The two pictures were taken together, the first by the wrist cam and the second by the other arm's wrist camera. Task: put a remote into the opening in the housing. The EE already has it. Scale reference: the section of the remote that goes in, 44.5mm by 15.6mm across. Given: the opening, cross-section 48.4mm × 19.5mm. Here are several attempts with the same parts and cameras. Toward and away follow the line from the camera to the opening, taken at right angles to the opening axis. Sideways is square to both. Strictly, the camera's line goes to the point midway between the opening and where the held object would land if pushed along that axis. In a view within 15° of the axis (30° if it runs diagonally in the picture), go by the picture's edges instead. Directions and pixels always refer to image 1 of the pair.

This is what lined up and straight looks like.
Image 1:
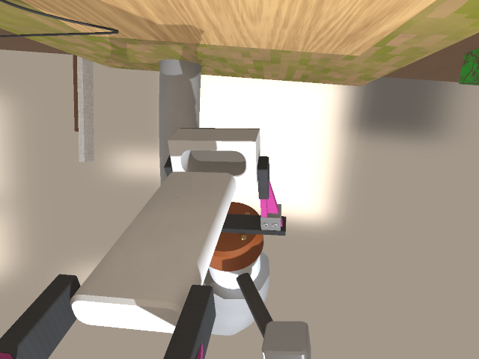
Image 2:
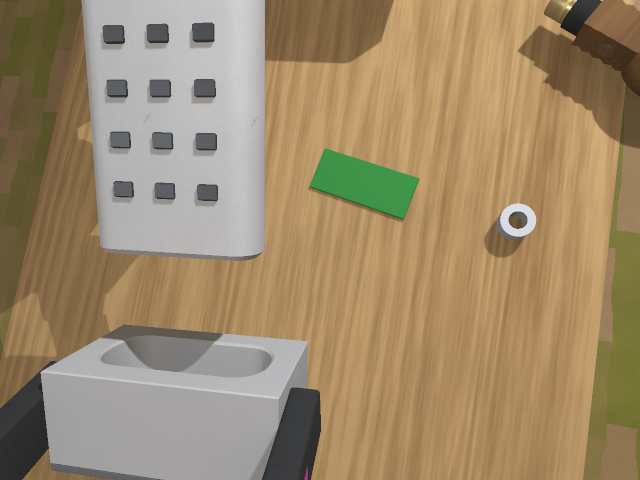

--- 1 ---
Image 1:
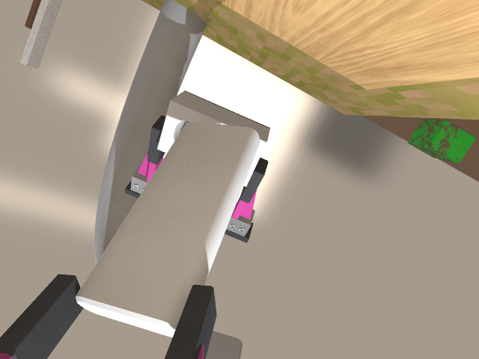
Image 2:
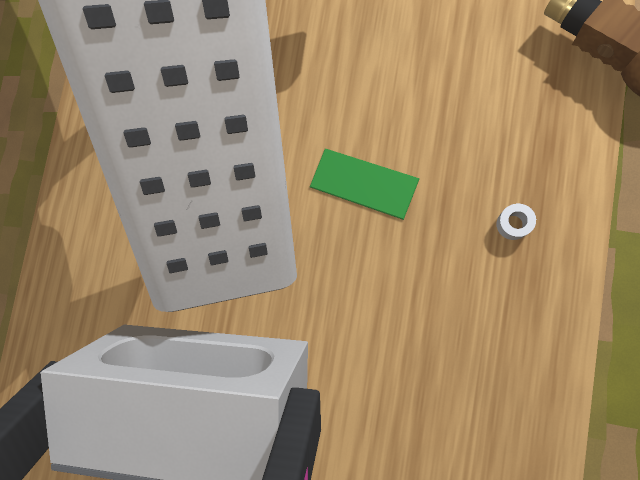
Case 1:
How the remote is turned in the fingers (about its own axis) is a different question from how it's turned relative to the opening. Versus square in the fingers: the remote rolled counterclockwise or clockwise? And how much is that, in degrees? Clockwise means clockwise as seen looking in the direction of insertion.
counterclockwise, 2°

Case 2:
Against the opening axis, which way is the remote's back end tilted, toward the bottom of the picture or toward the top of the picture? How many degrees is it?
down, 22°

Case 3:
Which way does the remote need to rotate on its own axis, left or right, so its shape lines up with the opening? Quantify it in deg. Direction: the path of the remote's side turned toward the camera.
right, 24°

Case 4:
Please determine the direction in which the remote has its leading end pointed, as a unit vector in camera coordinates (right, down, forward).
[0.29, -0.75, 0.60]

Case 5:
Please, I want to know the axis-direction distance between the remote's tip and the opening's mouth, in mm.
15.4 mm

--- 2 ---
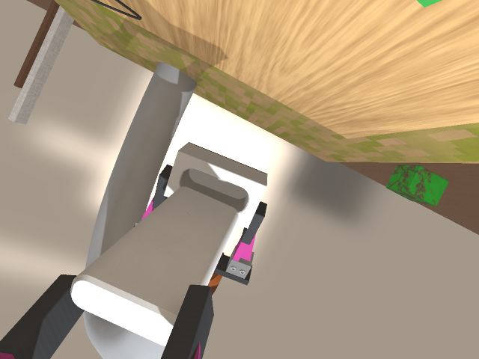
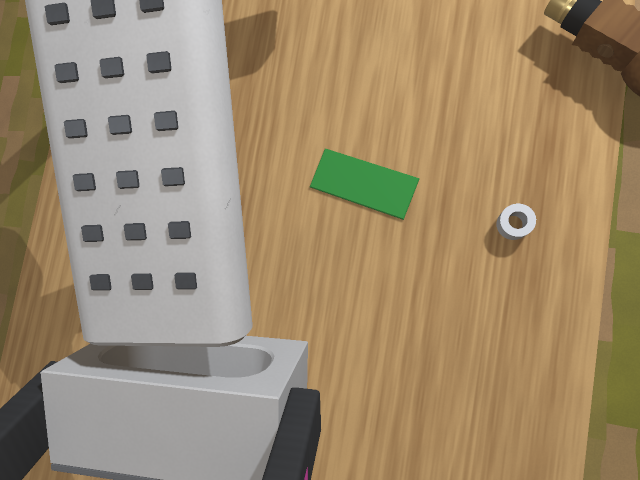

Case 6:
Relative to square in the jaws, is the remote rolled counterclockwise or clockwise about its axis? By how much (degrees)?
clockwise, 23°

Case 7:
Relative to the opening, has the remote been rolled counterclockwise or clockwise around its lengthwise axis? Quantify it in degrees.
0°

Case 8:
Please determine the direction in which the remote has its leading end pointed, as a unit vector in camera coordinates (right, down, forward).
[0.16, -0.31, 0.94]

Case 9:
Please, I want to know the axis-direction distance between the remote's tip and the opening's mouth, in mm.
8.8 mm
